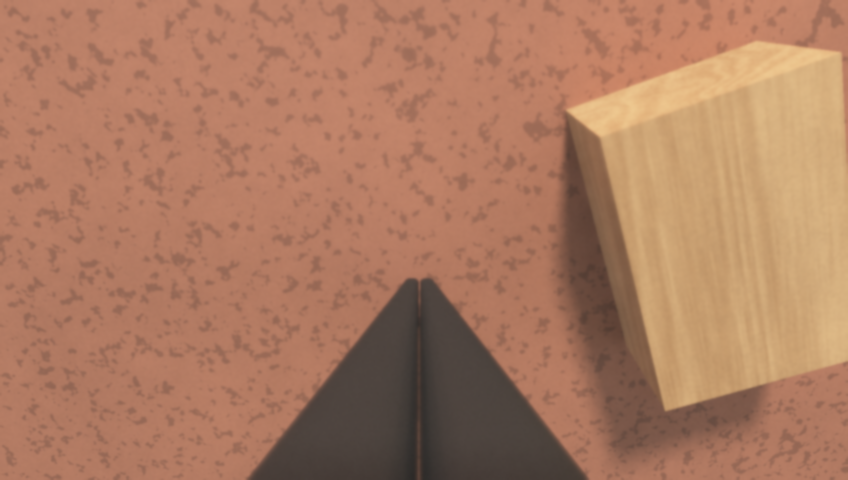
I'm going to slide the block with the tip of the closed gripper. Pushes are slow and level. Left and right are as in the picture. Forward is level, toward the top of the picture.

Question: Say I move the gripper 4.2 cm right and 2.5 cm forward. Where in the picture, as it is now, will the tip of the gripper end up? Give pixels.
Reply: [639, 195]

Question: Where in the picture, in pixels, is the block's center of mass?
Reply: [709, 232]

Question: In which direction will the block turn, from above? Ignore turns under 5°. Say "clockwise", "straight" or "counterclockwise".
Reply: clockwise

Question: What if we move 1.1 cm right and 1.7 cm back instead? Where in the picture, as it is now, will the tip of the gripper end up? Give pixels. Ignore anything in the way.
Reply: [468, 379]

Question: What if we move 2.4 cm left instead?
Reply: [301, 313]

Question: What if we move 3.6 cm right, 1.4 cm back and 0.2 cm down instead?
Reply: [580, 360]

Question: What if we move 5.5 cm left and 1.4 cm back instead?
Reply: [168, 366]

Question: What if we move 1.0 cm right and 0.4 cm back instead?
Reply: [467, 327]
